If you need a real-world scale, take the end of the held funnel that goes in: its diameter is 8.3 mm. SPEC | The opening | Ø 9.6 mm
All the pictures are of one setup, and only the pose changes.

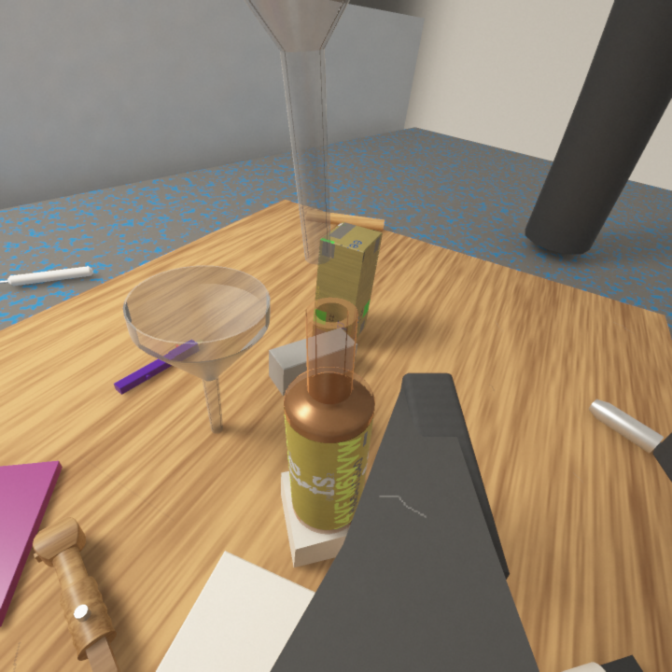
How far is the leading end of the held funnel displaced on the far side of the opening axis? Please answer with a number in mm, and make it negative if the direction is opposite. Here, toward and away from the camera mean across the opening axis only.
-1.3
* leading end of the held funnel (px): (318, 257)
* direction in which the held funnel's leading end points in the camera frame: [0.04, 0.76, 0.65]

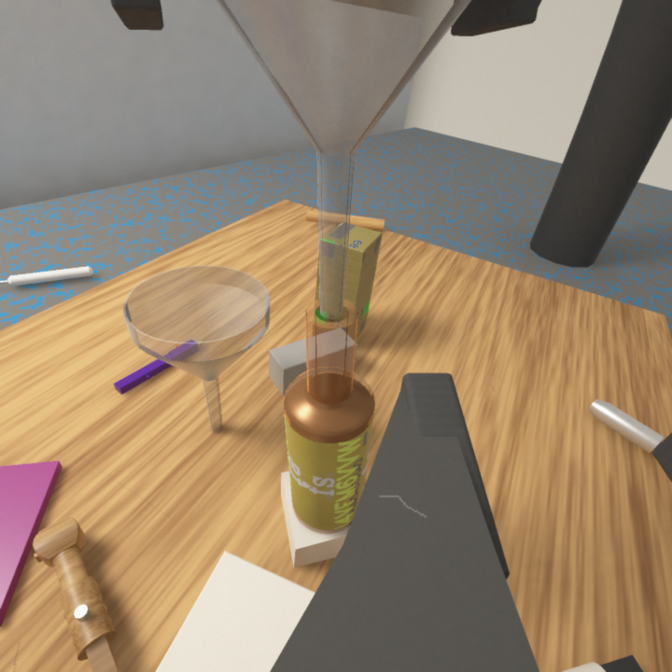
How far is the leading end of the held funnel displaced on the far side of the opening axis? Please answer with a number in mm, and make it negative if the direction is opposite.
-0.2
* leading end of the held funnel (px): (331, 312)
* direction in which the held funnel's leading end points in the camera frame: [-0.03, 0.77, 0.64]

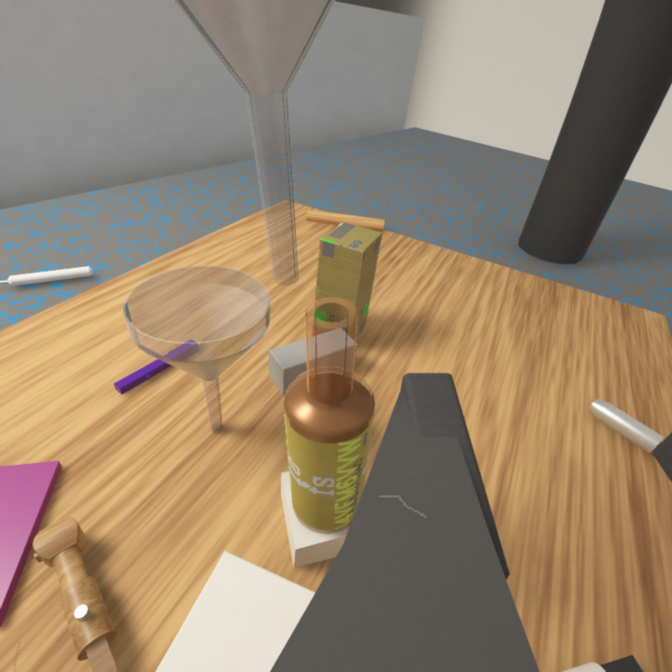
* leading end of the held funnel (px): (286, 279)
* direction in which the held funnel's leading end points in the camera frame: [0.01, 0.77, 0.64]

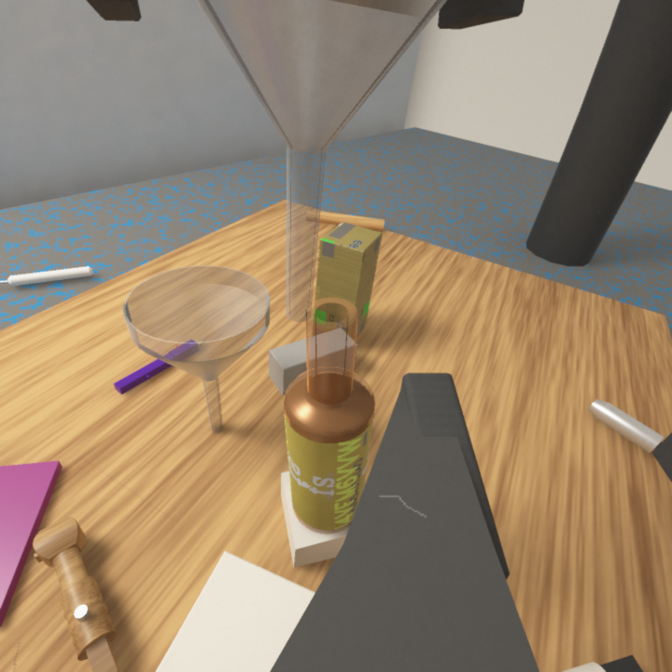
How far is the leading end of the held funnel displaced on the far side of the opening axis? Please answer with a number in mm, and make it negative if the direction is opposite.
-3.3
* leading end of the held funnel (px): (298, 315)
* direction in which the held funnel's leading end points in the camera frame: [-0.10, 0.78, 0.61]

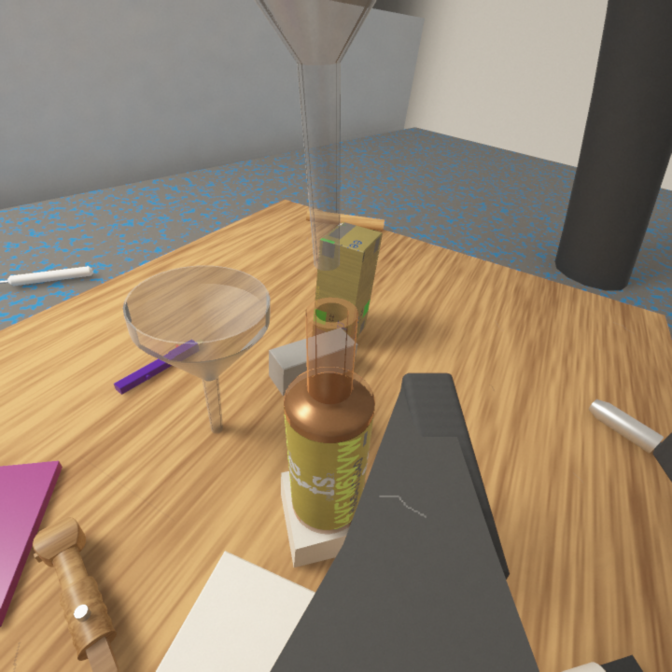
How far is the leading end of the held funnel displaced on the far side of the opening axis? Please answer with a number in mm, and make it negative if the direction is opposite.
-0.9
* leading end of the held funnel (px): (327, 264)
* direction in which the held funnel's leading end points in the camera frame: [0.02, 0.76, 0.65]

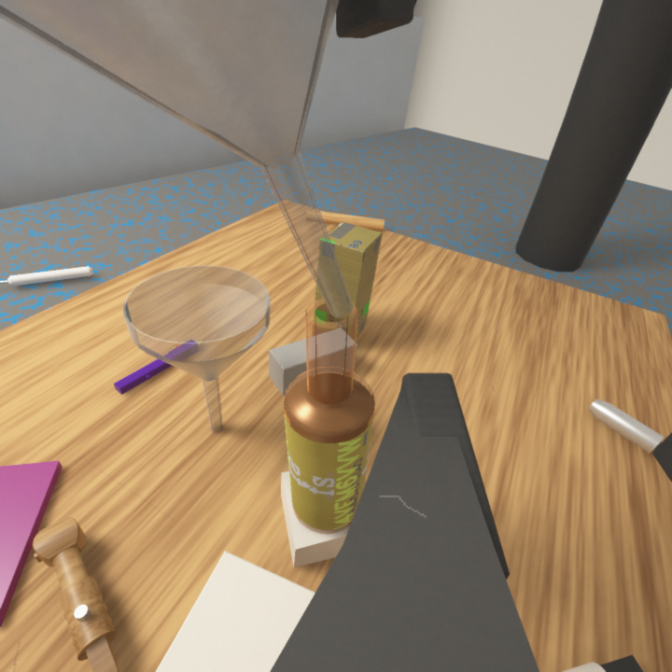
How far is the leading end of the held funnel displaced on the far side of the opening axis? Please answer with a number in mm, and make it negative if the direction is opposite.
-3.6
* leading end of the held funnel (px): (341, 309)
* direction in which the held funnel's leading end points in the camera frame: [0.29, 0.64, 0.71]

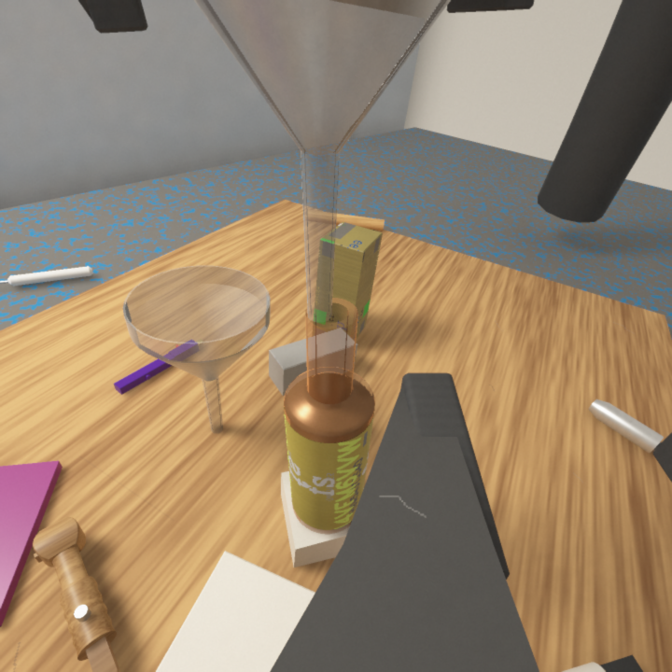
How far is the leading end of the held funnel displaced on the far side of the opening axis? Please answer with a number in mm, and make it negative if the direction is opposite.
-2.8
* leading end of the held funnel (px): (319, 315)
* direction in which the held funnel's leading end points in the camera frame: [-0.03, 0.77, 0.64]

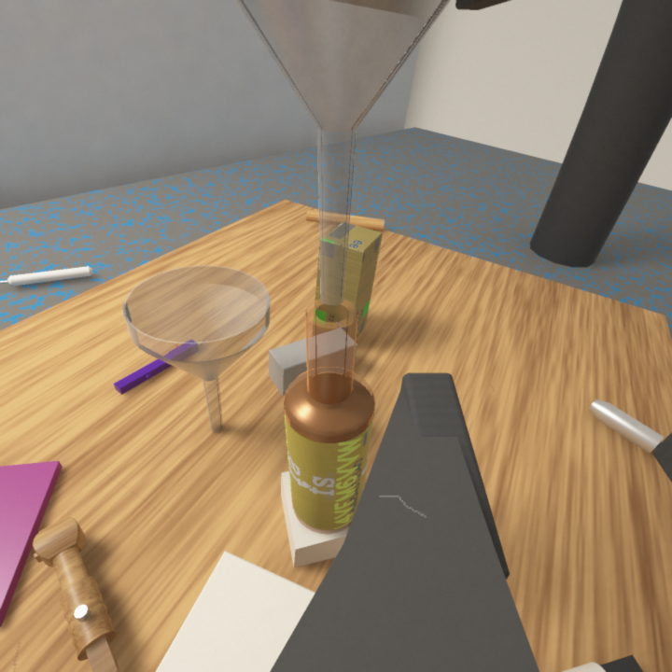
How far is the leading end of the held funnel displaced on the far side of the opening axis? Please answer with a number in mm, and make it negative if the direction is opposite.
0.0
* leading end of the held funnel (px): (332, 298)
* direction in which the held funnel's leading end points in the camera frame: [-0.03, 0.77, 0.64]
